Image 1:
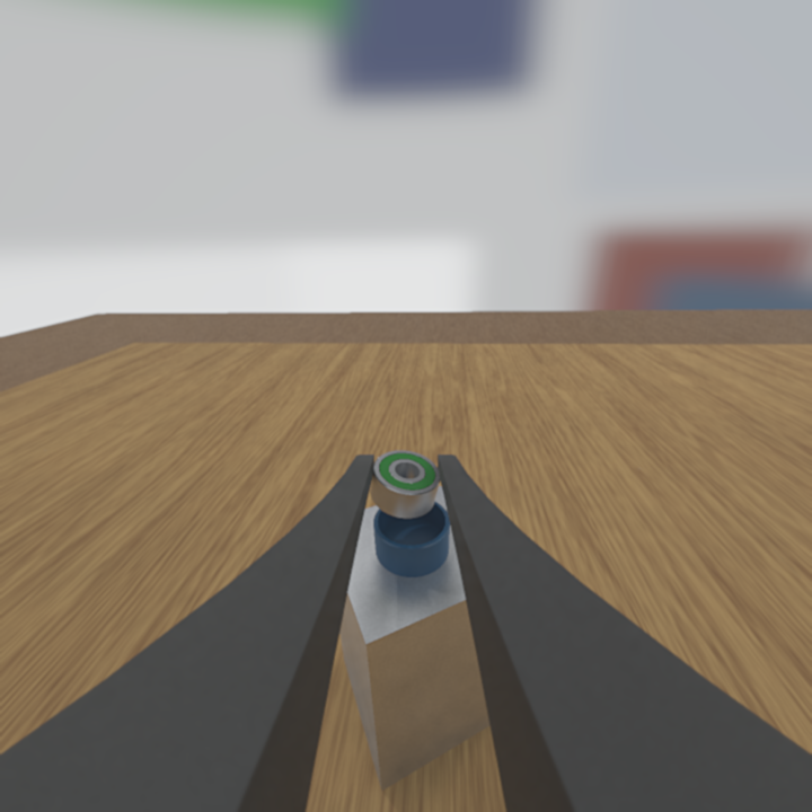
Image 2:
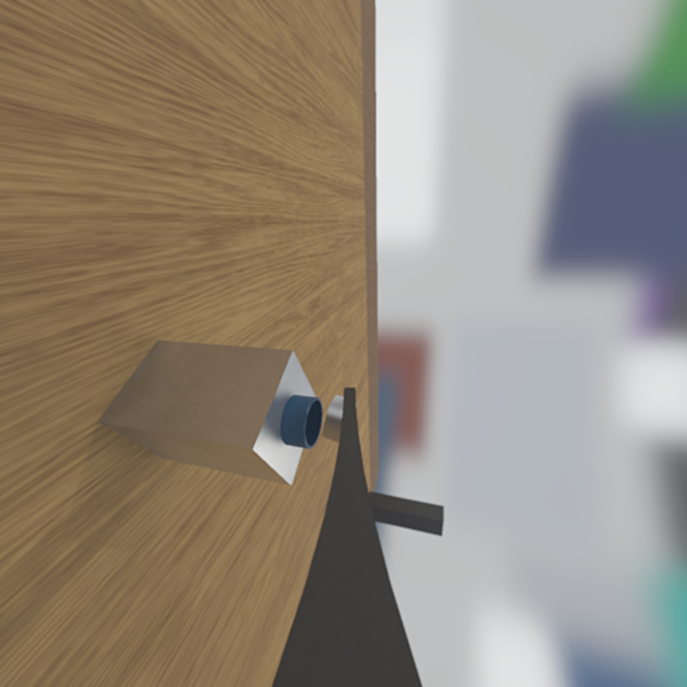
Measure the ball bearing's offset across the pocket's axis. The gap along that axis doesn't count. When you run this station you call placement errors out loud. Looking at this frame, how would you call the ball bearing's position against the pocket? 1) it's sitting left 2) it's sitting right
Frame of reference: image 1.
1

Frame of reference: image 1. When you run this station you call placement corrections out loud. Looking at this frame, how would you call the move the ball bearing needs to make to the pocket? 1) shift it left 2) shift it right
2

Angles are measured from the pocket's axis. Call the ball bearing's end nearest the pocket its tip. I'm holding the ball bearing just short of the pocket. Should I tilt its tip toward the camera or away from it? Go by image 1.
Toward the camera.

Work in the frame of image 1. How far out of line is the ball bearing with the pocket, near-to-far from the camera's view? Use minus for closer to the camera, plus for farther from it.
+3.3 mm

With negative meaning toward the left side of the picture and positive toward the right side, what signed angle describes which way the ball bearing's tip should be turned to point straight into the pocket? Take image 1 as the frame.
+10°

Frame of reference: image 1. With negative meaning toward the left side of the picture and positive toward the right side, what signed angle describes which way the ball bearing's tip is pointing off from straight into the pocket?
-10°
